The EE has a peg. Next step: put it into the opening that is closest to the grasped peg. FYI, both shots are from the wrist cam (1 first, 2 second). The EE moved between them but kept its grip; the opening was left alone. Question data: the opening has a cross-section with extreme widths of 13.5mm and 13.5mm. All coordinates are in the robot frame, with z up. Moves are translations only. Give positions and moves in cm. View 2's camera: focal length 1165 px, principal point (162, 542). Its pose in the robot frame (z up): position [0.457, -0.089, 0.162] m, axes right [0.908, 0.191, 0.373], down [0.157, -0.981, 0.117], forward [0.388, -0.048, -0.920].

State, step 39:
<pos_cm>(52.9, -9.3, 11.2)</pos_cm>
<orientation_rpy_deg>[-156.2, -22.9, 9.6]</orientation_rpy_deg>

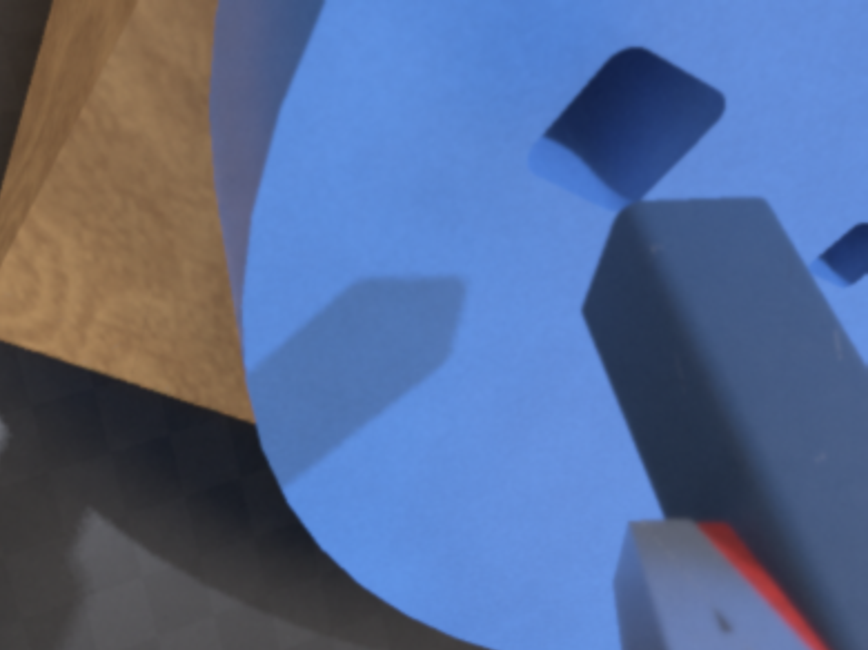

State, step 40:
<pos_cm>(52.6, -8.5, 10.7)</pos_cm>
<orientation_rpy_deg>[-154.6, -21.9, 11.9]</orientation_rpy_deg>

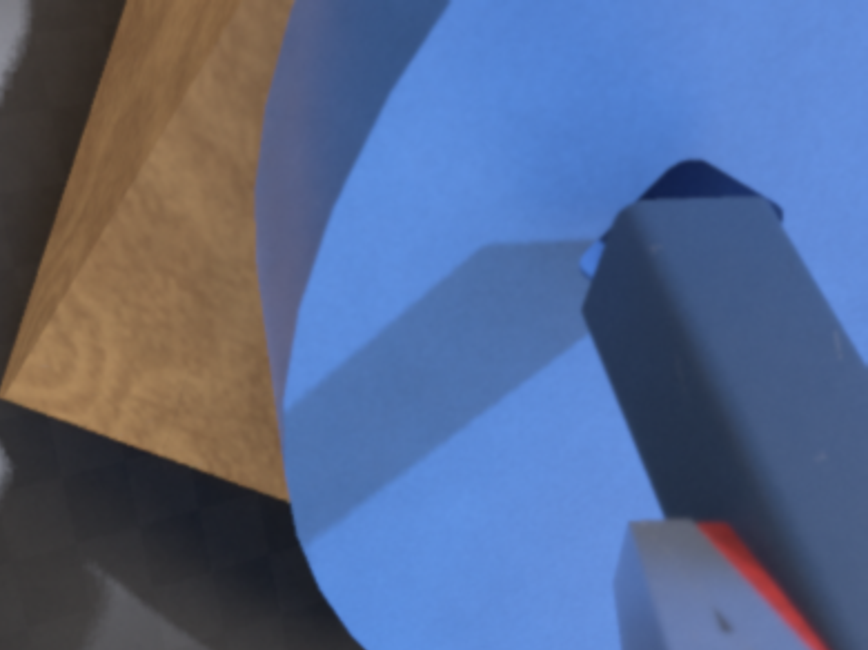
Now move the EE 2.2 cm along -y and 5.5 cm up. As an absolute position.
(52.6, -10.7, 16.2)

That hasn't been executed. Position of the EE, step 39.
(52.9, -9.3, 11.2)
